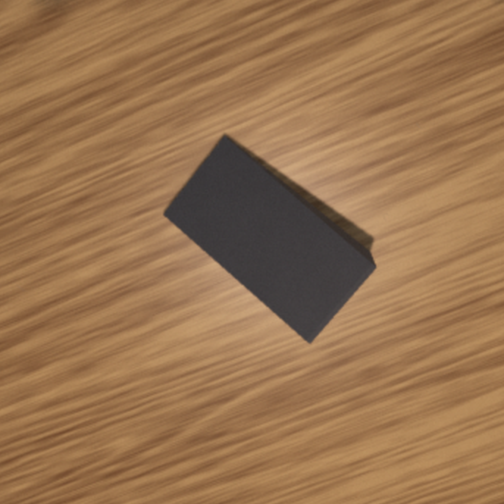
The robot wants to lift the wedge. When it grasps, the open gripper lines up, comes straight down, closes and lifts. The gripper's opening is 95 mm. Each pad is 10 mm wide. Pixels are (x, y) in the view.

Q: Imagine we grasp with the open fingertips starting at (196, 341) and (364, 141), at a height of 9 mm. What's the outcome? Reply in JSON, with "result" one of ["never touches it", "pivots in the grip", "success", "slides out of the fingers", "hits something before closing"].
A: {"result": "success"}
